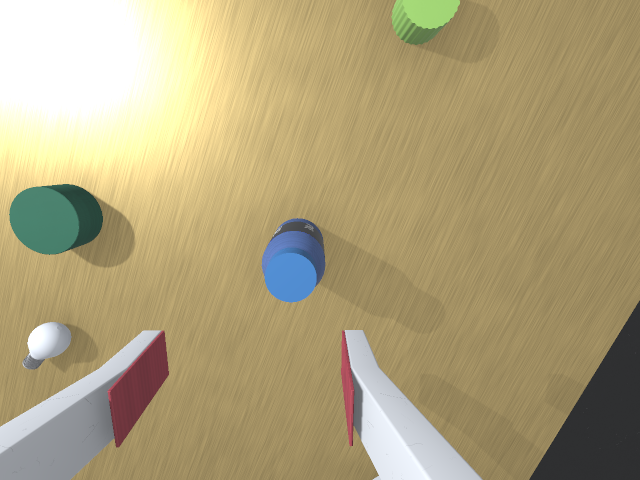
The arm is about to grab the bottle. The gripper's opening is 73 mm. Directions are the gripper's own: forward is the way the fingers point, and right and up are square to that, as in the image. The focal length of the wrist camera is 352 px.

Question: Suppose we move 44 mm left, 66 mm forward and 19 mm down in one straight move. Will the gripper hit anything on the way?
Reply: No.

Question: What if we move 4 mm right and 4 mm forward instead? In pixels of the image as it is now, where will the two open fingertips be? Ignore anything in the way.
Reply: [179, 347] and [349, 347]

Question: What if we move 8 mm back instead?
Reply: [159, 363] and [342, 362]

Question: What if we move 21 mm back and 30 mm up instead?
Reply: [133, 305] and [347, 305]

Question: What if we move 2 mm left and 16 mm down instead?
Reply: [166, 387] and [336, 386]
